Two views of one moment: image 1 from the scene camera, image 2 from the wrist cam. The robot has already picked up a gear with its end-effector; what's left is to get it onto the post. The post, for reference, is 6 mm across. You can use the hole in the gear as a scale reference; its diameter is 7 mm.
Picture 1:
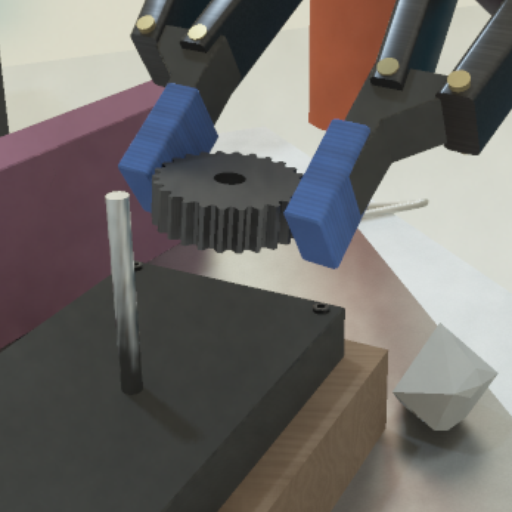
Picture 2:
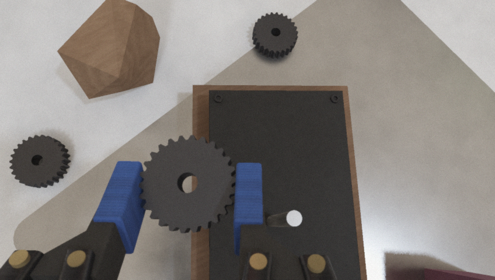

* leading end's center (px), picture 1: (227, 219)
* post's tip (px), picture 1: (117, 195)
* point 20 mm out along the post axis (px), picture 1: (111, 119)
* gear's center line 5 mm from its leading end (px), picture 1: (228, 198)
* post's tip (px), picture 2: (294, 218)
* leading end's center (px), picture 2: (191, 185)
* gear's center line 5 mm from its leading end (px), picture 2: (189, 184)
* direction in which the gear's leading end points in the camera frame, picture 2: [0.00, 0.22, 0.97]
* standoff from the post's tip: 5.2 mm
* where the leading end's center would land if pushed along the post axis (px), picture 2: (192, 187)
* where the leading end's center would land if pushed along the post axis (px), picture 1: (228, 241)

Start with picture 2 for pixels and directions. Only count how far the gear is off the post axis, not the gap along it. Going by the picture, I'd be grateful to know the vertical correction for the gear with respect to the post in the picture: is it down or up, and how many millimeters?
Down, 11.5 mm

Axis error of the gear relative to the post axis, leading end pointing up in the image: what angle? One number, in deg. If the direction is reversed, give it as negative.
+1.1

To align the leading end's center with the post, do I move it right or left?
right

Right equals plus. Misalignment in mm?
-38.7 mm

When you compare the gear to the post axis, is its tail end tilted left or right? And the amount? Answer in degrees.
left, 4.9 deg

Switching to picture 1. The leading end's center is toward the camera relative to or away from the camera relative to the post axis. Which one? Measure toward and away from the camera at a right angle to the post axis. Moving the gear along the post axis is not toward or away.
toward
